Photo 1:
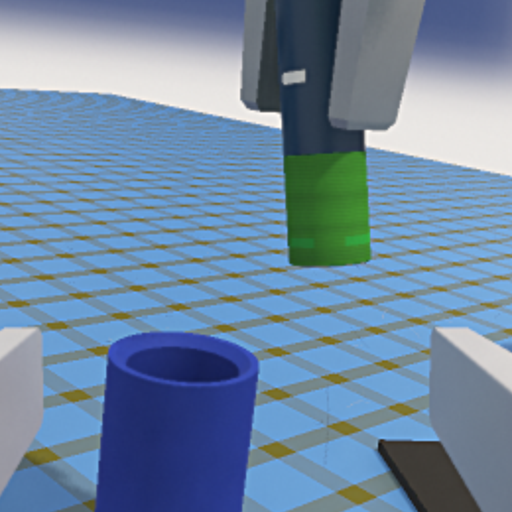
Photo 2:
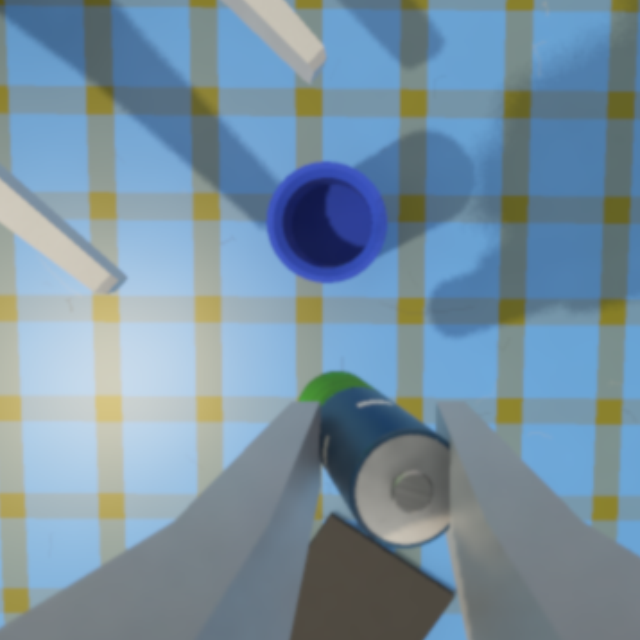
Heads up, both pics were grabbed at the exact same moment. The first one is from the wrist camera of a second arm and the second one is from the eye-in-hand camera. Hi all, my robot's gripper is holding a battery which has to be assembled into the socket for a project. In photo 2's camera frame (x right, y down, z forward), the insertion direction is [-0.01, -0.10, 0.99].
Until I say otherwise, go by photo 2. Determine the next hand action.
Swing the battery's tail end 12° left, pivoting on its tip. Move the battery 2 mm left and 33 mm up in the image. Then slide it straight in.

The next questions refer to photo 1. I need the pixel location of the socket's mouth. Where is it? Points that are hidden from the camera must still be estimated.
(184, 356)

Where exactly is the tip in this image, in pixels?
(329, 263)

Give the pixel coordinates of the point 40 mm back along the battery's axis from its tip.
(318, 30)

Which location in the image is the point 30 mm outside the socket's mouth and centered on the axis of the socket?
(204, 159)

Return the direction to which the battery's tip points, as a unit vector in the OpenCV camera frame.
[0.06, 1.00, 0.07]

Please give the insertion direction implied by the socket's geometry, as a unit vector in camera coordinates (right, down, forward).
[-0.11, 0.97, 0.21]

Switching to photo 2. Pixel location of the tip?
(336, 410)

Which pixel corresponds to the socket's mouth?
(326, 222)

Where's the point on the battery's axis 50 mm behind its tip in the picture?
(410, 489)

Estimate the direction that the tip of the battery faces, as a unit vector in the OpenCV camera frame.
[-0.22, -0.08, 0.97]

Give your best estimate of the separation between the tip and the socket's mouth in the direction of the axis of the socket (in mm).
11 mm

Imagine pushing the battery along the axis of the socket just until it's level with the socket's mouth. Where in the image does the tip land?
(338, 397)

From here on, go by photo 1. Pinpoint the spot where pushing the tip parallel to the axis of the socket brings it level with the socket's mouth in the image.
(321, 323)

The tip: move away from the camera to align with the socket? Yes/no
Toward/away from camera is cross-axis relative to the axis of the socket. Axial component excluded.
No

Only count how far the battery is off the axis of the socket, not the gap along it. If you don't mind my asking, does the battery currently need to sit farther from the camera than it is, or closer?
closer
